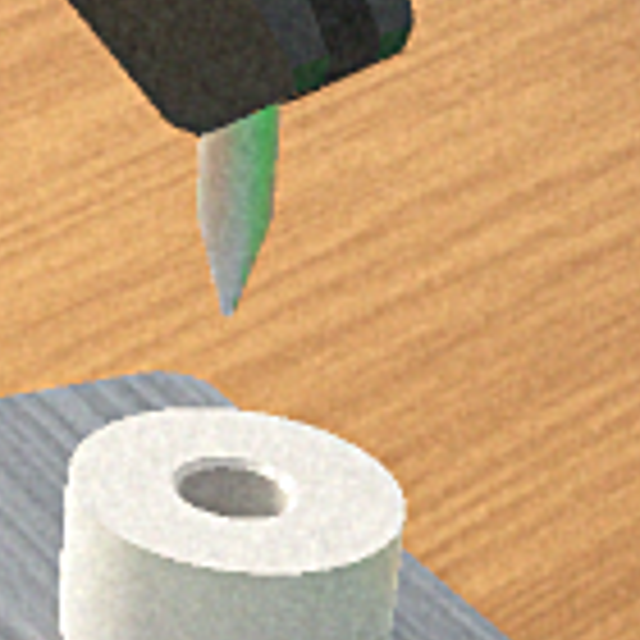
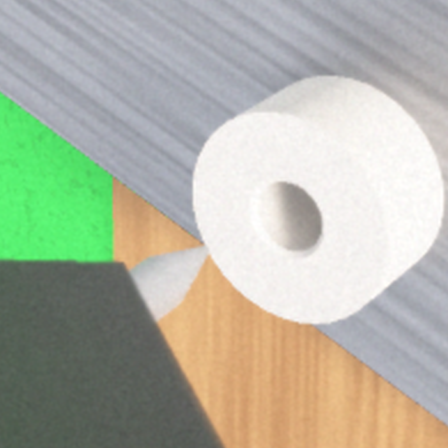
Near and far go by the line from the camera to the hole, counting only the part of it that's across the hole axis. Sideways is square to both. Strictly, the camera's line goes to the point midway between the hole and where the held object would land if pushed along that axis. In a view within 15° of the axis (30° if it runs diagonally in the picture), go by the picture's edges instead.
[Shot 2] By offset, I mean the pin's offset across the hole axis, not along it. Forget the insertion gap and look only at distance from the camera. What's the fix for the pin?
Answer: Move it away from the camera.
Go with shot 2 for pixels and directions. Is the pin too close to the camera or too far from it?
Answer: Too close
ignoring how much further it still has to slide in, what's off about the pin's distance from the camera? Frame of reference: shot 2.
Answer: it's too close
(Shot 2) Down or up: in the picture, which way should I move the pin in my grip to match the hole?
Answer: down
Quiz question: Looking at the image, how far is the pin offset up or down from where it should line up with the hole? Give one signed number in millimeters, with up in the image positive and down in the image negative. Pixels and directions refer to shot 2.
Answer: +1.9 mm
